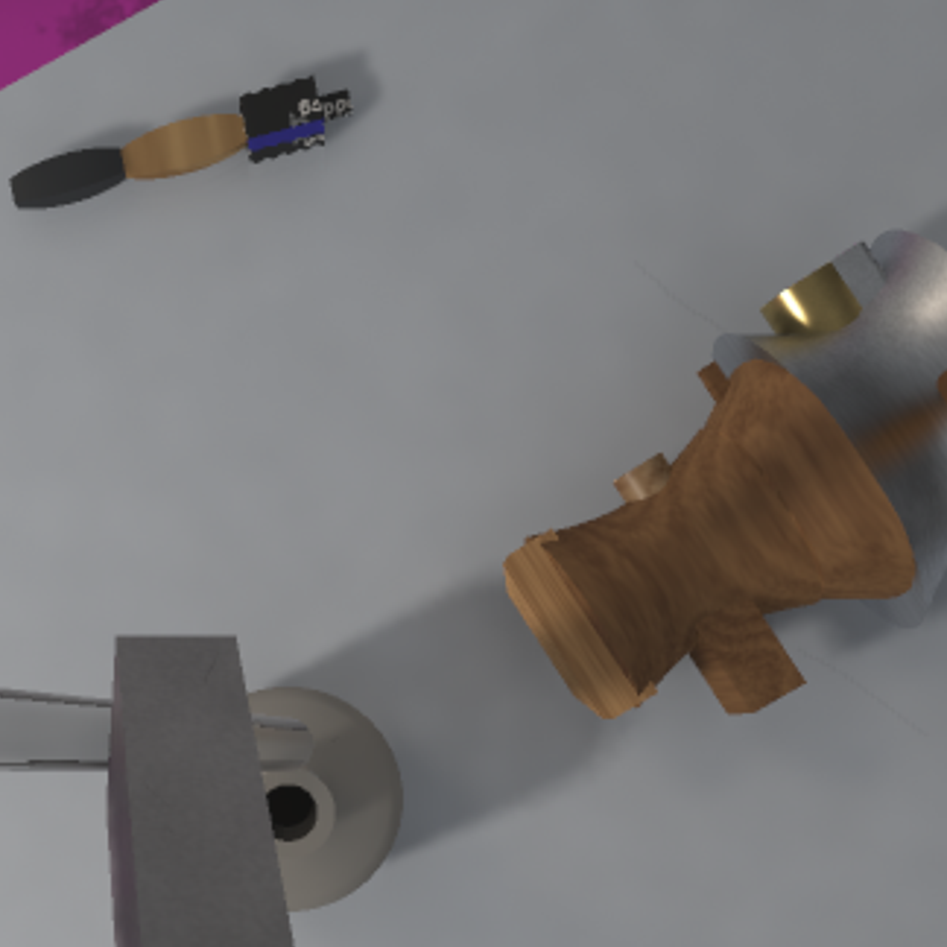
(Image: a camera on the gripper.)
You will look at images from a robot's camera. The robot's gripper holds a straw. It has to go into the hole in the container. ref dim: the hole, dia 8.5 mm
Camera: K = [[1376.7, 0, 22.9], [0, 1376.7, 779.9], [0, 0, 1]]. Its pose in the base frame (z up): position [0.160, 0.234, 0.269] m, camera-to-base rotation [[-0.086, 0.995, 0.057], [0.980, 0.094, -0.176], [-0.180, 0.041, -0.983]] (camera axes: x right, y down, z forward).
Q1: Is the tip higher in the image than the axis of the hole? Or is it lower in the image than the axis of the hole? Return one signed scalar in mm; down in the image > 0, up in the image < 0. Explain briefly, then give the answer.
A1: Tip at [287, 744], hole at [288, 812]
Gap along the axis ≈ 3.3 mm
Pushed straight in, it lands at [287, 744]
Its miss has a component of 68.4 px up in the image
Scale that way ≈ 6.73 px/mm
Offset = 68.4 / 6.73 = 10.2 mm
Answer: -10.2
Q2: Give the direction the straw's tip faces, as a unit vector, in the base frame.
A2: [0.00, 0.34, -0.94]
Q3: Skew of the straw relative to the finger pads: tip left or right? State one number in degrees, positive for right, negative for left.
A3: 30
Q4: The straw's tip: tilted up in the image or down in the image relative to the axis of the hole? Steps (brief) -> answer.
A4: Tip at [287, 744]
50 mm back along its center line: [138, 736]
If it were straight, that would be at [291, 751]
The difference has a component of 14.1 px up in the image
At about 8.9 px/mm, that's 14.1 / 8.9 = 1.6 mm
Its back end leans asin(1.6 / 50) = 2° that way, so its tip points down in the image
Answer: Down
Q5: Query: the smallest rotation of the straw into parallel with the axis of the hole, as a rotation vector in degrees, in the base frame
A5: [-20, 0, 0]
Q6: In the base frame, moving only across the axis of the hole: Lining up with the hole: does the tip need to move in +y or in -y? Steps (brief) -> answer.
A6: Move right ≈ 0.2 mm, along [-0.09, 1.00, 0.00]
Move down in the image ≈ 10.2 mm, along [1.00, 0.09, 0.00]
y: 0.2 × 1.0 + 10.2 × 0.09 = 1.1 mm
Answer: +y
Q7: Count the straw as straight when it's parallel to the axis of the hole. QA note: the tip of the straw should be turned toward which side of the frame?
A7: Left
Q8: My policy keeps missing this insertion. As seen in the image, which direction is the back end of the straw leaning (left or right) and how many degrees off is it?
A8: Left, 20 degrees
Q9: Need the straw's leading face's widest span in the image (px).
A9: 54 px
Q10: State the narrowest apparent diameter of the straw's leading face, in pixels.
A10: 51 px
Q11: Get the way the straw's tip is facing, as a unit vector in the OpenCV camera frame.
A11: [0.51, 0.00, 0.86]
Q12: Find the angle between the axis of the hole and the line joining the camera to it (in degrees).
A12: 4 deg
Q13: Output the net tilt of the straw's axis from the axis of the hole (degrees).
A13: 20 deg
